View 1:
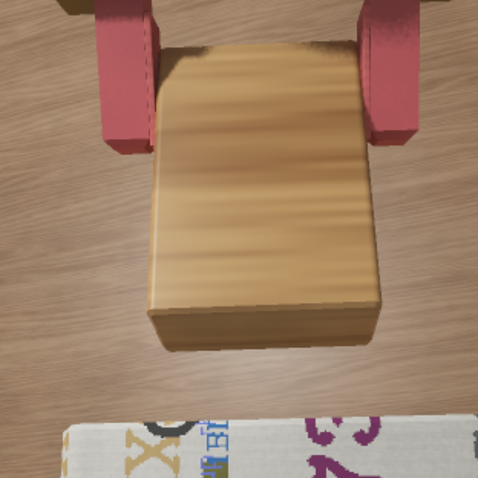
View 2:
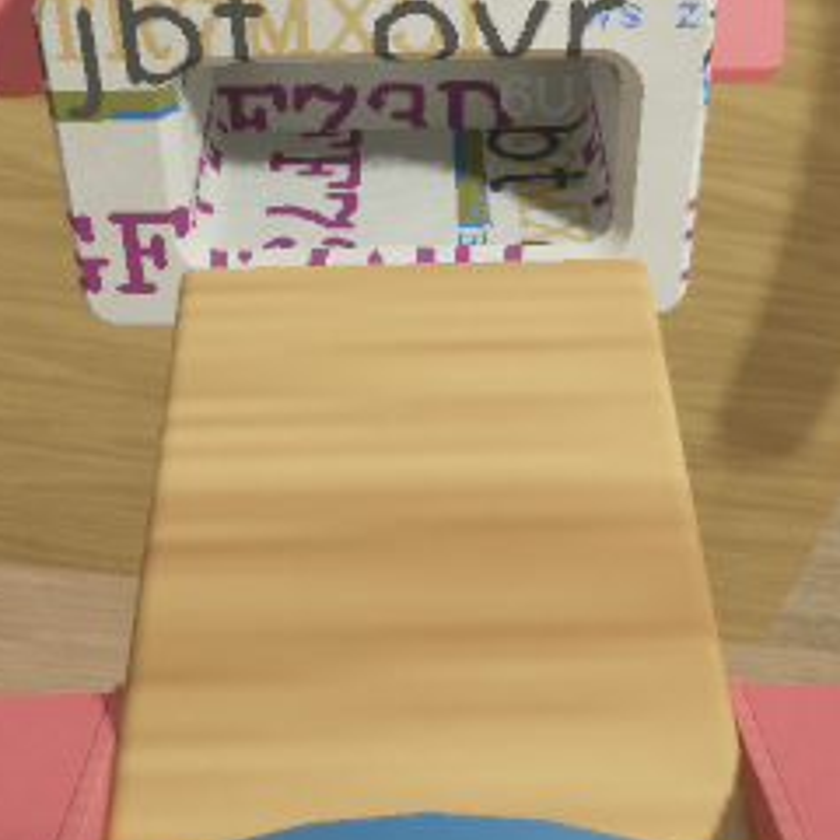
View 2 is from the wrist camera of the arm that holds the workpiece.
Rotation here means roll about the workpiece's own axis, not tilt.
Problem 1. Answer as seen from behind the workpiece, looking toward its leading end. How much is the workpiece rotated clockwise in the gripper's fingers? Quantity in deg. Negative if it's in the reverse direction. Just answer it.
0
